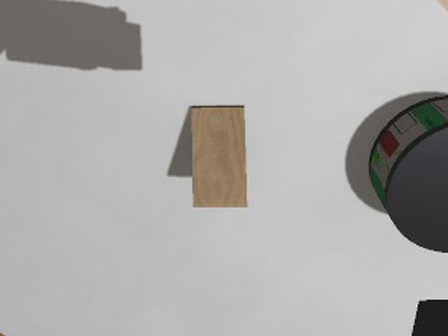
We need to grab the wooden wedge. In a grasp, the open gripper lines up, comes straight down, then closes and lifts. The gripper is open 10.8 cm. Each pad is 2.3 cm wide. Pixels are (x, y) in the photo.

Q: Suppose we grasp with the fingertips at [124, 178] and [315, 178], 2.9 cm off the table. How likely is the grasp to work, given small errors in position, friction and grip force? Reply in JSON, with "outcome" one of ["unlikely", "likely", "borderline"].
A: {"outcome": "borderline"}
